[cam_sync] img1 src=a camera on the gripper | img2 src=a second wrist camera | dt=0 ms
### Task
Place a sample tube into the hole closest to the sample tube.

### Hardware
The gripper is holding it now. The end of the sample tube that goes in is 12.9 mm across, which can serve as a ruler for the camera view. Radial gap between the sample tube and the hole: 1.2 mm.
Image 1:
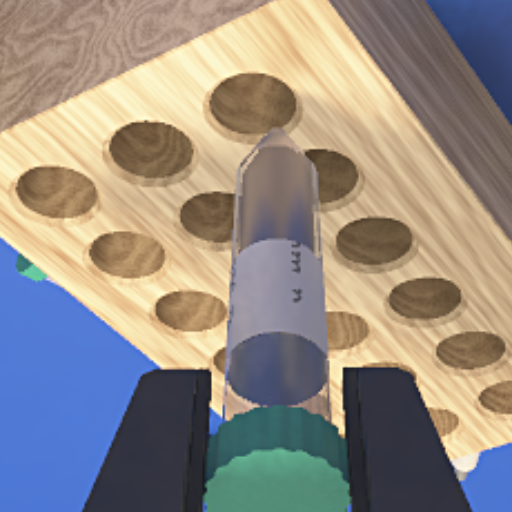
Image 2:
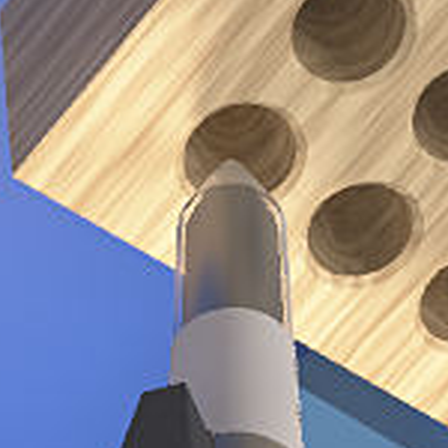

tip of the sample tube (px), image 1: (276, 135)
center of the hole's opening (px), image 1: (252, 109)
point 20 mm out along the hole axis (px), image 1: (249, 199)
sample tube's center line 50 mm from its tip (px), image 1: (277, 376)
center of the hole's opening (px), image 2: (242, 159)
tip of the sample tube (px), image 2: (231, 170)
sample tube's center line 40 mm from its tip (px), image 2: (233, 409)
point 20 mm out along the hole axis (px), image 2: (275, 248)
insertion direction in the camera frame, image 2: [-0.19, -0.38, 0.90]
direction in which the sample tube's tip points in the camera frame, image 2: [-0.01, -0.43, 0.90]
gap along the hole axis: 8 mm
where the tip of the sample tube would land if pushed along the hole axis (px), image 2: (219, 138)
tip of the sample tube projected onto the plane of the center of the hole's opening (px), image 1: (277, 102)
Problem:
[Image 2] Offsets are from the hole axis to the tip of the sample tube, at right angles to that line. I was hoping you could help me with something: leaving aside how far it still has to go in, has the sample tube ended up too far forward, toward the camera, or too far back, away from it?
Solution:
forward
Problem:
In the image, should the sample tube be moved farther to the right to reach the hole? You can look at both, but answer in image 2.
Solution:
Yes
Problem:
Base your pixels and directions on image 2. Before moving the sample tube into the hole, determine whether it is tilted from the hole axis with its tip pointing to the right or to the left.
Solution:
right
